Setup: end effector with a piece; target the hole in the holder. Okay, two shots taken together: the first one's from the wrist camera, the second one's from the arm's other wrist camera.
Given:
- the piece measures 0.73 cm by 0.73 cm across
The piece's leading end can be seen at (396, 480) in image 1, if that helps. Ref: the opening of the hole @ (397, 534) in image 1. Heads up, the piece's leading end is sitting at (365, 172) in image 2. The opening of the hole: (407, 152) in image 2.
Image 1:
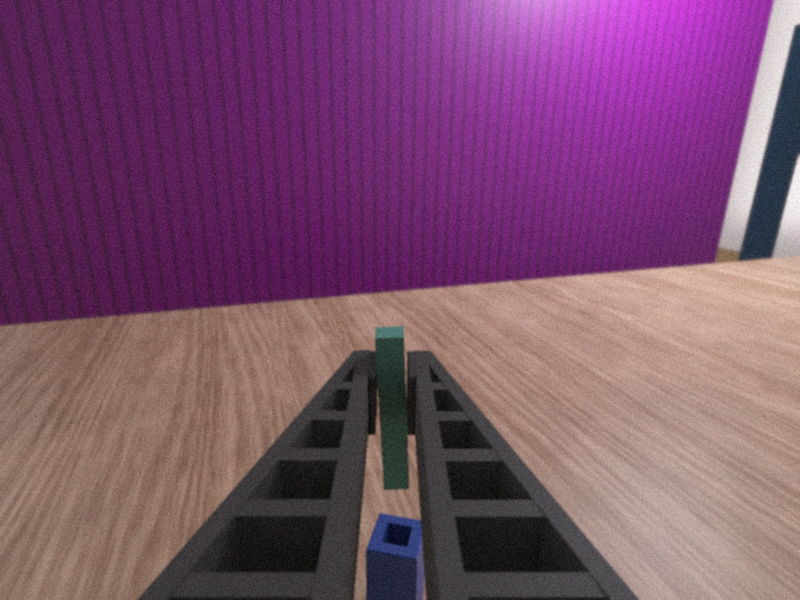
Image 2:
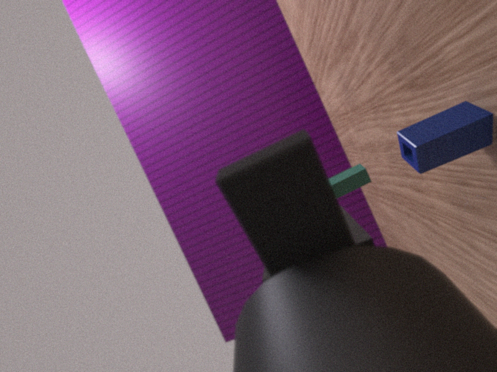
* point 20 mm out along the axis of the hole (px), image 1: (398, 479)
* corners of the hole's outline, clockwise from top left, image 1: (387, 522), (412, 526), (407, 547), (381, 542)
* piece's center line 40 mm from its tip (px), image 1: (390, 354)
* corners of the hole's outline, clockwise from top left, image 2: (401, 141), (411, 149), (414, 164), (404, 155)
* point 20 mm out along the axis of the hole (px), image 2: (364, 171)
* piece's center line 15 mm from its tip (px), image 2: (335, 187)
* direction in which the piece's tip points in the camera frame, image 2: [0.87, -0.46, -0.17]
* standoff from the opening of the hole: 19.8 mm
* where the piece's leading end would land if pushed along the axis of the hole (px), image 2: (408, 153)
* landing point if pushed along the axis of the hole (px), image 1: (395, 535)

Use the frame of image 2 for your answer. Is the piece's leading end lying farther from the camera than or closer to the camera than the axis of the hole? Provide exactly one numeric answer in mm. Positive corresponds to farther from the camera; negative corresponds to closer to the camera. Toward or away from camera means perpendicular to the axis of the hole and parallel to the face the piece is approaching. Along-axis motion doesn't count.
-0.2

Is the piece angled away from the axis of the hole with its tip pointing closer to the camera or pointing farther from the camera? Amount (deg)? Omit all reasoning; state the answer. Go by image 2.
0°

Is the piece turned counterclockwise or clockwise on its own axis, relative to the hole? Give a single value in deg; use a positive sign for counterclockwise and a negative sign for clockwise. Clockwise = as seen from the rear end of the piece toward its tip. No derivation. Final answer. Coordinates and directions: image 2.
13

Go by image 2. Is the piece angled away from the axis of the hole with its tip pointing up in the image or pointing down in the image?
up

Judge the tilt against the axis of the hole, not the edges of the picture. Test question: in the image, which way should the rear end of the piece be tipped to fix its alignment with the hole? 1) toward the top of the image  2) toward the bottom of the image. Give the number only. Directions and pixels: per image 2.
1

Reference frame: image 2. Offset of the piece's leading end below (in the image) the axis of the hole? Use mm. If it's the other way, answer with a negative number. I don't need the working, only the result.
0.6

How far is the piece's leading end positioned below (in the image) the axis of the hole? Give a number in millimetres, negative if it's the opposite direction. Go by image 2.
0.6

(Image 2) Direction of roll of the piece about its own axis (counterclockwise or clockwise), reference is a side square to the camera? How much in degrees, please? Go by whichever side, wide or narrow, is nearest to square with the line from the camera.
Hard to tell from this view: probably between 33° clockwise and 3° clockwise. A closer look or another angle would help.
